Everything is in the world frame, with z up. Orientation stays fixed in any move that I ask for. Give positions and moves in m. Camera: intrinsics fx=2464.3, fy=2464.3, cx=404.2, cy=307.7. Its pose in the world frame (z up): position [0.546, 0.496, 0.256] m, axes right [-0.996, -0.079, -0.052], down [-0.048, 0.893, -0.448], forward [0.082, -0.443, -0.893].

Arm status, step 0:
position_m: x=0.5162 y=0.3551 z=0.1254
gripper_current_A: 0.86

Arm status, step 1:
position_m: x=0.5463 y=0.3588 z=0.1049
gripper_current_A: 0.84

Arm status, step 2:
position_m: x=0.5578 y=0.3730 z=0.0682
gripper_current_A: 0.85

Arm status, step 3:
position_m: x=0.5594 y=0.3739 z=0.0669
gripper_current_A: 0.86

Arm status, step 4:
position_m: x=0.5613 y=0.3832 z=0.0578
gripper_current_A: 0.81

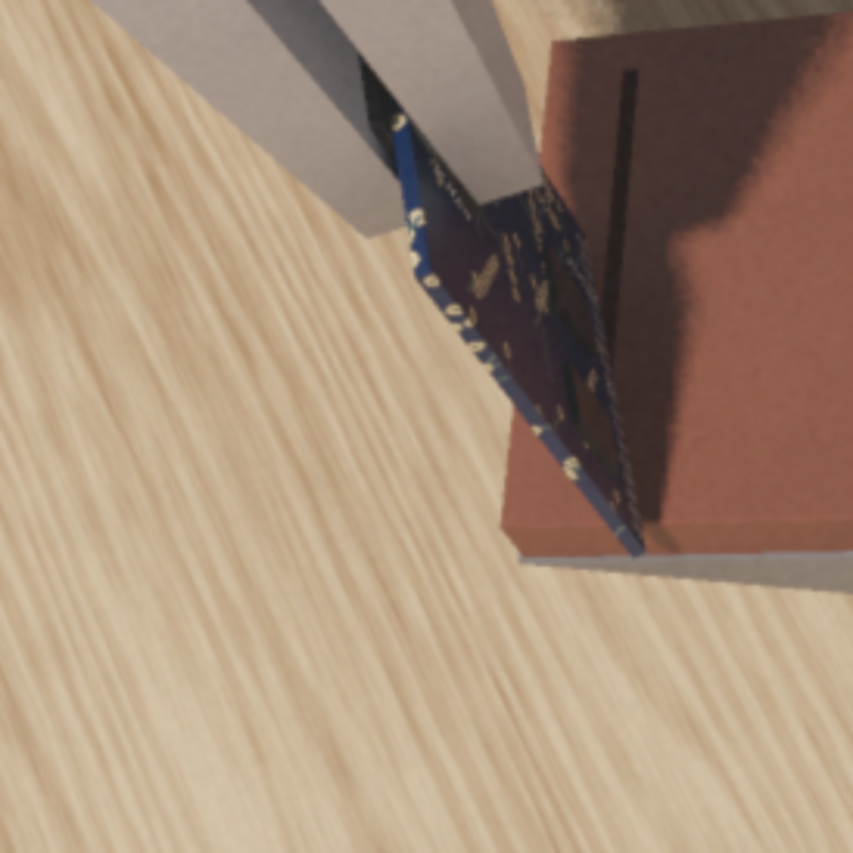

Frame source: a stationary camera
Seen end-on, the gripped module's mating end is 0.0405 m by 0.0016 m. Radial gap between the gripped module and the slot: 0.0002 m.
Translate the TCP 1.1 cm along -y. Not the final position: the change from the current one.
x=0.0000 y=-0.0110 z=0.0000

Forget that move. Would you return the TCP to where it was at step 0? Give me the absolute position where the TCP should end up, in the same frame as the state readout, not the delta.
x=0.5162 y=0.3551 z=0.1254

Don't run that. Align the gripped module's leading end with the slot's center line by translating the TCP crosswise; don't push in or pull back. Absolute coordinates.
x=0.5617 y=0.3615 z=0.0574
